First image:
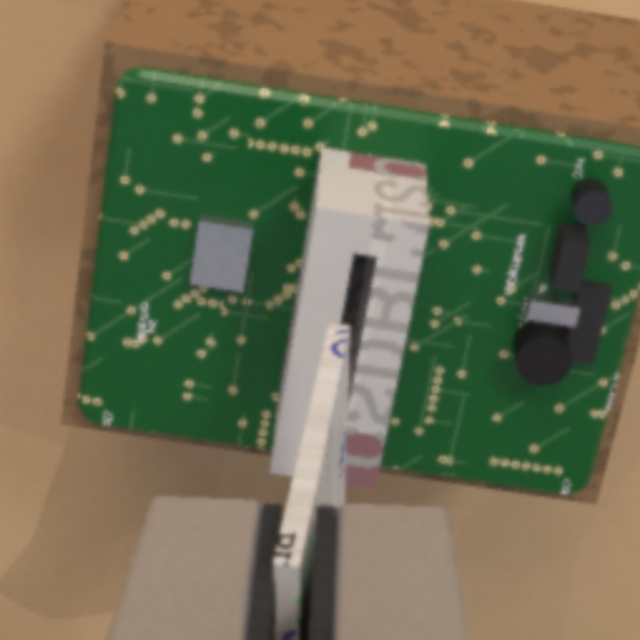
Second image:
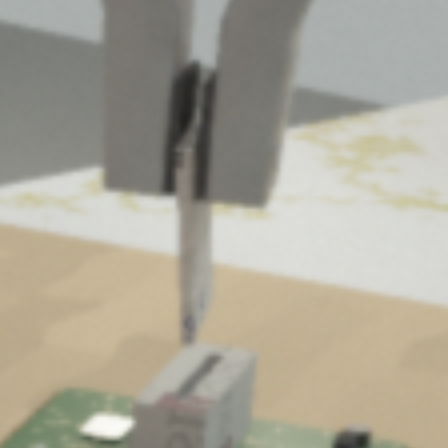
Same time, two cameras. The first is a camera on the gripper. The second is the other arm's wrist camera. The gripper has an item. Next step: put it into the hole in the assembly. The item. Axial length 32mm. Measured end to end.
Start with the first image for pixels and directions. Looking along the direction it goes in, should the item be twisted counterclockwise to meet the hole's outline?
No.

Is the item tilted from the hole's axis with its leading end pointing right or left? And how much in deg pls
6° right

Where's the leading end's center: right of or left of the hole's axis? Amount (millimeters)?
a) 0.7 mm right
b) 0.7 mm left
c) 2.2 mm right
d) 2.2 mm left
b

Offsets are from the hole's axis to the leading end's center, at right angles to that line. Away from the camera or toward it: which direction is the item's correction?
Toward the camera.

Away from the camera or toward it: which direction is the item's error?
Away from the camera.

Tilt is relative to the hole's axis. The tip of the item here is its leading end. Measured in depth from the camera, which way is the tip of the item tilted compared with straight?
Toward the camera

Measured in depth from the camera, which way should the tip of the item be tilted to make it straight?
Away from the camera
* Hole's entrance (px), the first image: (346, 353)
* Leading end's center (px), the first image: (337, 422)
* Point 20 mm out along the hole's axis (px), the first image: (341, 475)
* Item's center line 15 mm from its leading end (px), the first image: (315, 528)
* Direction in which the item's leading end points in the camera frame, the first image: [0.12, -0.36, 0.93]
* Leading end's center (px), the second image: (197, 322)
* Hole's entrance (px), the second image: (198, 375)
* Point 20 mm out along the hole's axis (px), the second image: (208, 259)
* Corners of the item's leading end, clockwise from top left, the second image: (201, 298), (213, 299), (193, 347), (180, 346)
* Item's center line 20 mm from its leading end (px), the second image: (195, 203)
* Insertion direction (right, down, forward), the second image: [-0.10, 0.97, 0.23]
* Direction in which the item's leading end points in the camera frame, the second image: [0.00, 0.97, 0.26]
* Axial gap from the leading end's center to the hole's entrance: 9.7 mm
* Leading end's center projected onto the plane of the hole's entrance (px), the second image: (192, 378)
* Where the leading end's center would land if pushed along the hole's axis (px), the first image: (339, 366)
